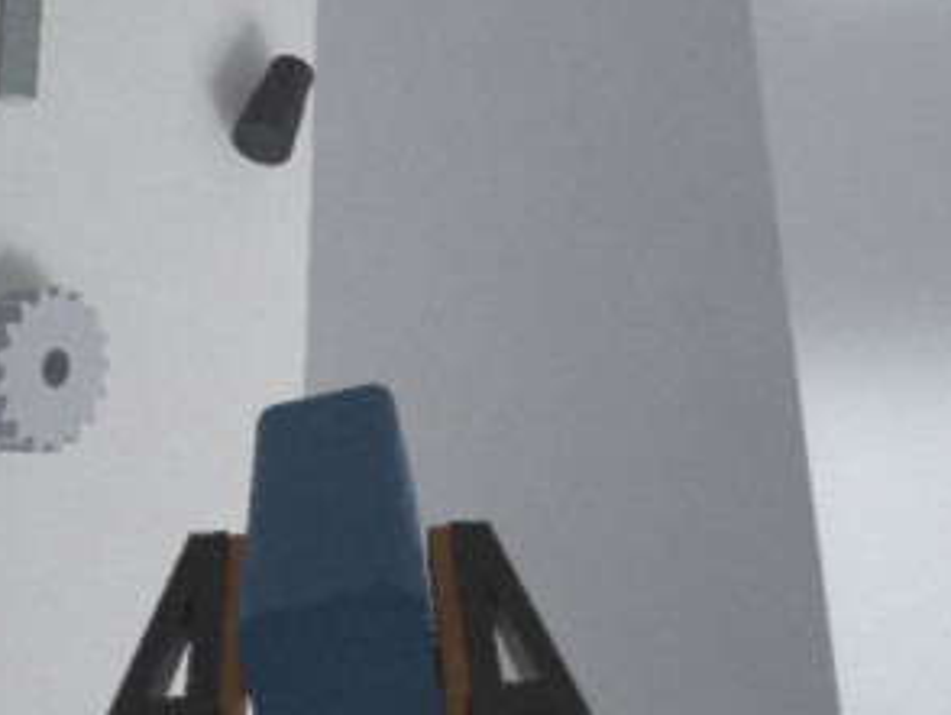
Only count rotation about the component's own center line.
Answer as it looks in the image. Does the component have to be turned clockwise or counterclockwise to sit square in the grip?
Clockwise
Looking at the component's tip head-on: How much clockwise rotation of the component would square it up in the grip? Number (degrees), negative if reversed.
-11
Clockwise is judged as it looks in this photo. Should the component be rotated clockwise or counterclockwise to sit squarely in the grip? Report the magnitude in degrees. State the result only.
Clockwise, 11°
